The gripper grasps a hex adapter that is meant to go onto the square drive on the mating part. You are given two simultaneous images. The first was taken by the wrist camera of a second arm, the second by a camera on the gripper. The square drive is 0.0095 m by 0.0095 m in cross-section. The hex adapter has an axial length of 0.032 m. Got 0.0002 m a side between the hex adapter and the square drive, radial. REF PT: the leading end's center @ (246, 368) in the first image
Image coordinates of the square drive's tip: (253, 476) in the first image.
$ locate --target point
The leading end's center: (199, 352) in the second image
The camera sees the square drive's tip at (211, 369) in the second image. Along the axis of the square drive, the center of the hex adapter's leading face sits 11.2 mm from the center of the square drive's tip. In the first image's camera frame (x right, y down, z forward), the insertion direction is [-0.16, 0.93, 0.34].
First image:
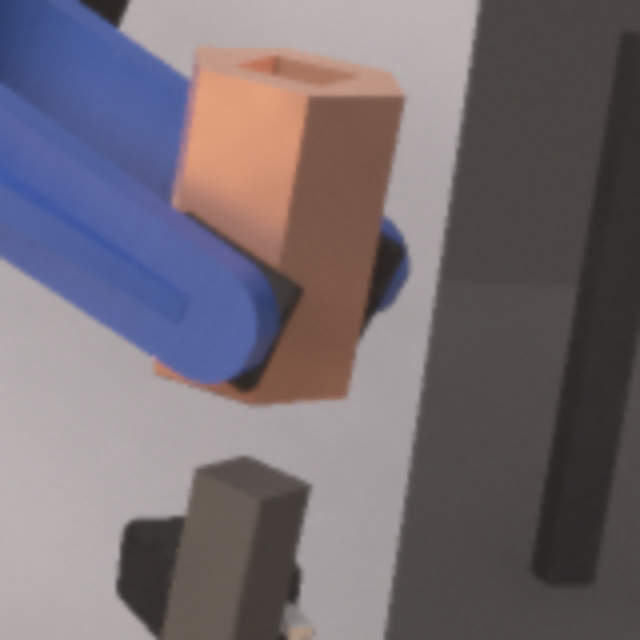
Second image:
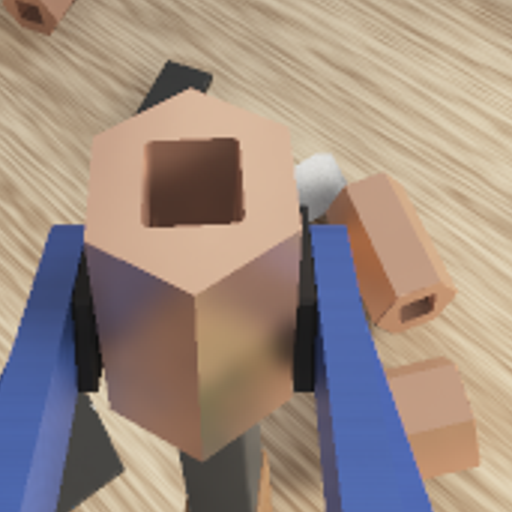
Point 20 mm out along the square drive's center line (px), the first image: (290, 300)
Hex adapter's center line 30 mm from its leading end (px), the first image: (294, 91)
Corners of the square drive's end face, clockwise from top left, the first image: (192, 468), (246, 455), (314, 485), (260, 500)
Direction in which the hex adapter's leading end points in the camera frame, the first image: [-0.12, 0.92, 0.38]
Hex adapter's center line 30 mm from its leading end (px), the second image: (192, 194)
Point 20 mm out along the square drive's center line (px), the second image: (200, 280)
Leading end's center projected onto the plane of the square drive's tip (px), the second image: (206, 399)
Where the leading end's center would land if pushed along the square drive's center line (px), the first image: (227, 464)

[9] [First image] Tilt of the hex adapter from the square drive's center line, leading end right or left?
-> Right

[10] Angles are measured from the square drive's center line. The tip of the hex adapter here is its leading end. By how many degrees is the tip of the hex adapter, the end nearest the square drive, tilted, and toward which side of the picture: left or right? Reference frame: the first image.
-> 2° to the right

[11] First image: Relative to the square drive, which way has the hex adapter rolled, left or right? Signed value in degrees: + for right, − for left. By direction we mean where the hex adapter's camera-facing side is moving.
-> 12

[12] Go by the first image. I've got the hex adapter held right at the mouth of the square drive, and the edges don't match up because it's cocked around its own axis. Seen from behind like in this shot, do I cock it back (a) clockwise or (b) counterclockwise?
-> a

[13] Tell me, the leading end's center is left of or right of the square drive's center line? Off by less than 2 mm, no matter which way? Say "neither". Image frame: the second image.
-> neither

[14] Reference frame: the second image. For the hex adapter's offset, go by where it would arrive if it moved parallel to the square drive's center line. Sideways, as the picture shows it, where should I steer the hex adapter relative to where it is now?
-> Further right

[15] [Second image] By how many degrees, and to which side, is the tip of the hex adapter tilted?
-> 3° to the left

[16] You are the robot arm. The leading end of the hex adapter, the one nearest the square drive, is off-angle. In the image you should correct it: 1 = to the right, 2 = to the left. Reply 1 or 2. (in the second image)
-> 1

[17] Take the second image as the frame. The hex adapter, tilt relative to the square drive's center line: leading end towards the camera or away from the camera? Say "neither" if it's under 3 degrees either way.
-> neither
